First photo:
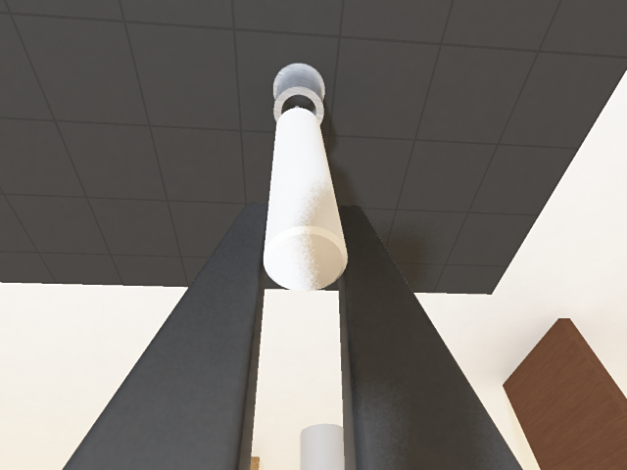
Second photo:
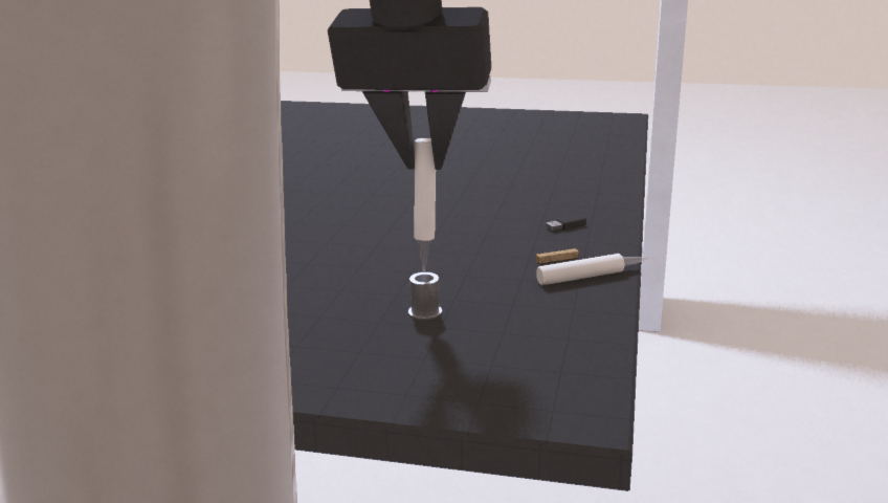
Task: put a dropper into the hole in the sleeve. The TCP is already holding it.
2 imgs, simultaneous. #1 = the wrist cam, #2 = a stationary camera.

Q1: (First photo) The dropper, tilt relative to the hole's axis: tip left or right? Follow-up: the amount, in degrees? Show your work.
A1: Tip at x=297, y=108
50 mm back along its center line: x=299, y=152
If it were straight, that would be at x=295, y=165
The difference has a component of 3.5 px right
At about 3.11 px/mm, that's 3.5 / 3.11 = 1.1 mm
Its rear end leans asin(1.1 / 50) = 1° that way, so its tip points left
Answer: 1° left
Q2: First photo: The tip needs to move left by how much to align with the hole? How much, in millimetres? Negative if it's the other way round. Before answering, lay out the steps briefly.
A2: Tip at x=297, y=108, hole at x=298, y=112
Gap along the axis ≈ 4.0 mm
Pushed straight in, it lands at x=297, y=105
Its miss has a component of 1.9 px left
Scale that way ≈ 2.24 px/mm
Offset = 1.9 / 2.24 = 0.8 mm
Answer: -0.8
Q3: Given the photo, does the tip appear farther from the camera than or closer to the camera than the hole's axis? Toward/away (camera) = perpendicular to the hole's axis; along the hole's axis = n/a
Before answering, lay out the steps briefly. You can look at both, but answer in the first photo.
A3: The first photo: tip at x=297, y=108, hole at x=298, y=112
The second photo: tip at x=423, y=271, hole at x=424, y=278
Let g be the gap along the axis, d the offset away from the first photo's camera, and s the offset to the right in the first photo
s ≈ -0.8 mm
In the first photo it looks -1.6 mm out along the axis: 0.36 g + 0.93 d + 0.01 s = -1.6
In the second photo it looks 5.1 mm out along the axis: 0.91 g - 0.4 d - 0.1 s = 5.1
Solving: g = 4.1 mm, d = -3.3 mm
Answer: Closer
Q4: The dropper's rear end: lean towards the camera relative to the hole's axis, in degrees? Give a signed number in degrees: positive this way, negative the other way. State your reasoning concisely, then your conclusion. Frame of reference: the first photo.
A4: Tip at x=297, y=108
50 mm back along its center line: x=299, y=152
If it were straight, that would be at x=295, y=165
The difference has a component of 12.5 px closer to the camera
At about 2.8 px/mm, that's 12.5 / 2.8 = 4.5 mm
Its rear end leans asin(4.5 / 50) = 5° that way, so its tip points farther from the camera
Answer: 5
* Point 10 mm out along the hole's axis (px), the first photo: x=298, y=121
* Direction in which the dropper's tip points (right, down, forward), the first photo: [-0.05, -0.57, 0.82]
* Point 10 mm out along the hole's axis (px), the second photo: x=423, y=266
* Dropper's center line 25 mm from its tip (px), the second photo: x=424, y=241
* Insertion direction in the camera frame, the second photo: [0.01, 0.93, 0.38]
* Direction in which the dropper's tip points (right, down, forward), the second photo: [-0.02, 0.95, 0.30]
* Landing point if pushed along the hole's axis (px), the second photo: x=424, y=276
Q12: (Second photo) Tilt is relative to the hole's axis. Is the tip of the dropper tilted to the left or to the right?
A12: The tip is tilted to the left.
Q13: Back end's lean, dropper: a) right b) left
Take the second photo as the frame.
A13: a
